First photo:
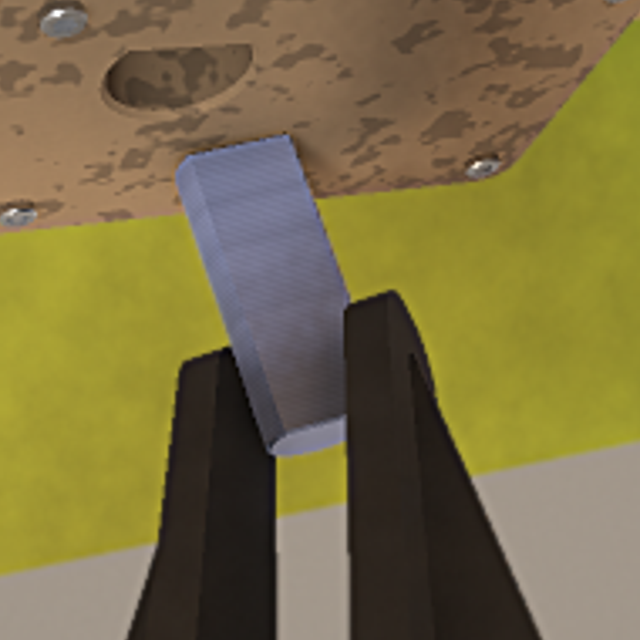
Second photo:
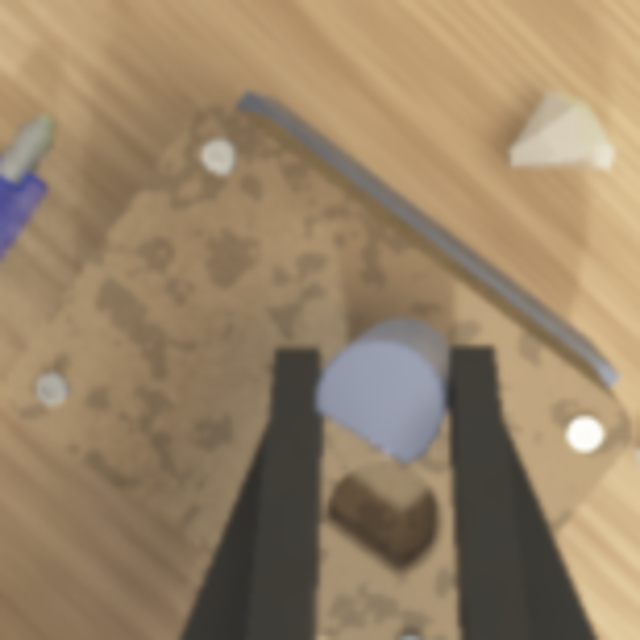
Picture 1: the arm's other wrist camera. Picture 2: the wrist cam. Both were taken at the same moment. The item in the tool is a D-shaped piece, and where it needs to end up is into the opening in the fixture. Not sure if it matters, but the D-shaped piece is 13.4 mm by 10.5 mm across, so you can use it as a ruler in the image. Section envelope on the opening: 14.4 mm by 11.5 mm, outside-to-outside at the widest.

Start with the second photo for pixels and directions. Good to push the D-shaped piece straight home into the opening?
No. Tilt the D-shaped piece's rear end 3.2 deg to the right and 2.7 deg toward the bottom of the picture, pivoting on its leading end. Turn it 6.2 deg clockwise, as seen from its rear end. Shift the D-shaped piece 2.6 mm to the left and 18.7 mm toward the bottom of the picture. Then guide it straight in.
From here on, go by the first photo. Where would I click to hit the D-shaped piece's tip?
(233, 159)
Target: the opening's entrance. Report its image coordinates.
(181, 76)
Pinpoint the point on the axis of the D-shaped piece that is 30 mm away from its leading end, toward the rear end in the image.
(324, 416)
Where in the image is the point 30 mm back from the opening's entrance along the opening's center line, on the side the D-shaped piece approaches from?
(259, 366)
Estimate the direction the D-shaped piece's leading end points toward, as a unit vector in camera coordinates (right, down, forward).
[-0.32, -0.91, 0.25]
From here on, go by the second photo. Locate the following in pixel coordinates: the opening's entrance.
(382, 518)
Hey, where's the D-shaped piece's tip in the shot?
(402, 372)
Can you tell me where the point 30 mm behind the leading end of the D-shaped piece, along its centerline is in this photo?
(380, 403)
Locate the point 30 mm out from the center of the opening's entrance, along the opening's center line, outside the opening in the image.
(372, 589)
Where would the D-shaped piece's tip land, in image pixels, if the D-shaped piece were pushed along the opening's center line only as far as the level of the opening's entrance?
(402, 372)
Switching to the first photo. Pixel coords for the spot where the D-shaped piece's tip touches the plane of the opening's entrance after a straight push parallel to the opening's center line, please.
(231, 154)
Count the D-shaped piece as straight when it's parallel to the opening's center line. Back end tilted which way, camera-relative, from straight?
Away from the camera.
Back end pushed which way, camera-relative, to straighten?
Toward the camera.
